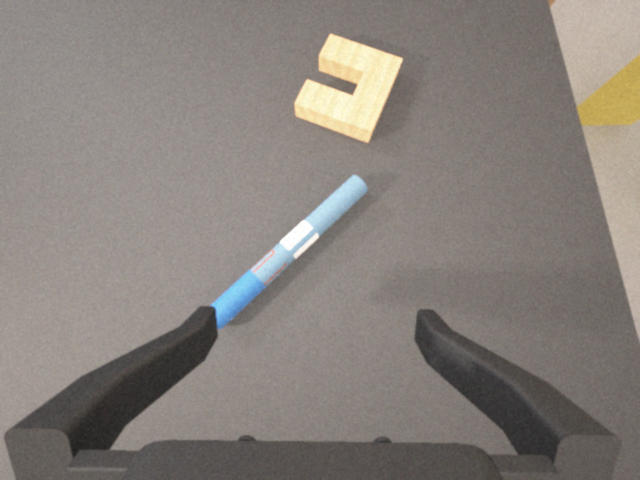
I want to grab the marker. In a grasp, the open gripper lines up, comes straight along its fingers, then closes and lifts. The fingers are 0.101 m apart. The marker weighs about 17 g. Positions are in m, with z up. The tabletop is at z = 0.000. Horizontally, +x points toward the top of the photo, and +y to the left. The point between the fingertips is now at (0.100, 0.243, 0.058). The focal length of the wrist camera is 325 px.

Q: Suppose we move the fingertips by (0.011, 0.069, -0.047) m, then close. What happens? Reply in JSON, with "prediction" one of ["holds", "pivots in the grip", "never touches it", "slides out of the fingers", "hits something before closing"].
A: {"prediction": "slides out of the fingers"}

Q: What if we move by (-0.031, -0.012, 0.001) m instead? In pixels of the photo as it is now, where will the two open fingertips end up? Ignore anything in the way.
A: (237, 388) and (446, 391)

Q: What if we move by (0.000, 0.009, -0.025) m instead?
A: (214, 323) and (387, 326)

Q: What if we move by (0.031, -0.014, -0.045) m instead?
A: (262, 275) and (413, 278)

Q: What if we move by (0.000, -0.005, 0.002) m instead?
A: (225, 323) and (426, 325)

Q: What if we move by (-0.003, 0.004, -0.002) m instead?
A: (210, 329) and (407, 332)

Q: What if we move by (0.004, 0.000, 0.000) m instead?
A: (217, 315) and (415, 317)

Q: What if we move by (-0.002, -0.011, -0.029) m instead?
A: (249, 326) and (419, 329)

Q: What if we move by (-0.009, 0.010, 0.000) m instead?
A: (196, 342) and (397, 344)
